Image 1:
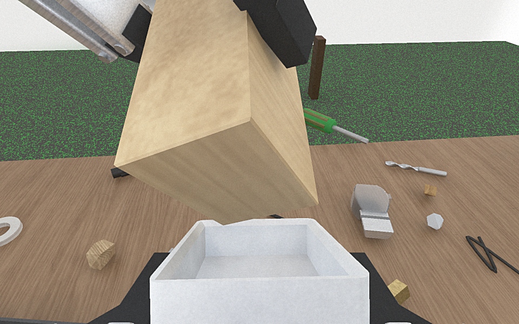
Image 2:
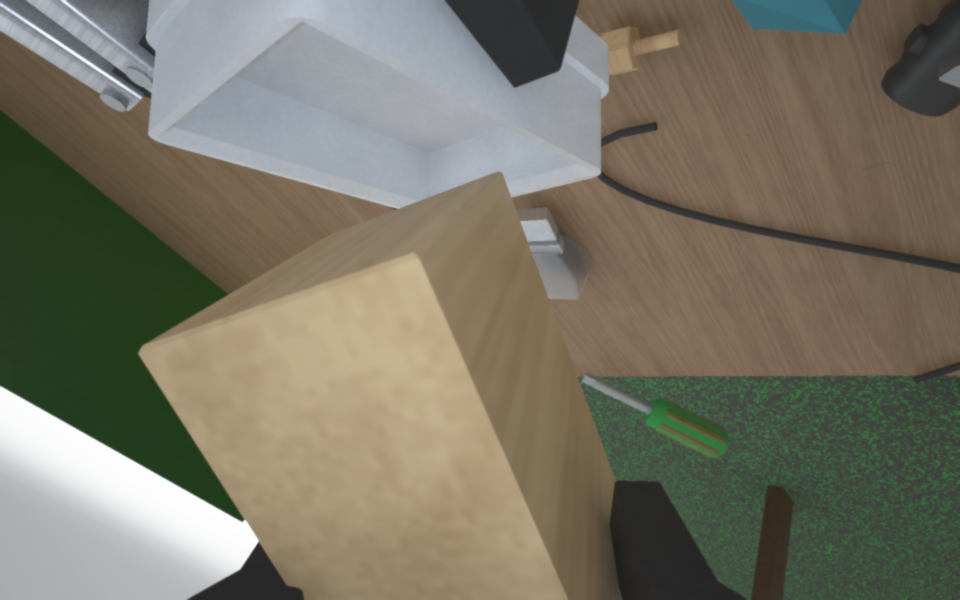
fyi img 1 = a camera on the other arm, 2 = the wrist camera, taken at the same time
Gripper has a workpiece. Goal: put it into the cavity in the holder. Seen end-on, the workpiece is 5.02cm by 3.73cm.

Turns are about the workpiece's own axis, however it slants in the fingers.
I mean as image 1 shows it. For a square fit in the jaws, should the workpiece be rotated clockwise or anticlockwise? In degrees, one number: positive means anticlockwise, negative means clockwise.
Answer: 11
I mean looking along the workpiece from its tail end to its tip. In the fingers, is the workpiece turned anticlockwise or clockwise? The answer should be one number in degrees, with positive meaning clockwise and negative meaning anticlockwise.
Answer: -11
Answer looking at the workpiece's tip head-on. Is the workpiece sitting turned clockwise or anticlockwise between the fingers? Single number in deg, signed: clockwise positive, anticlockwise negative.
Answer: 11
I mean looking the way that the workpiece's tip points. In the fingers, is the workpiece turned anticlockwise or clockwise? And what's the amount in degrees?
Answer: anticlockwise, 11°
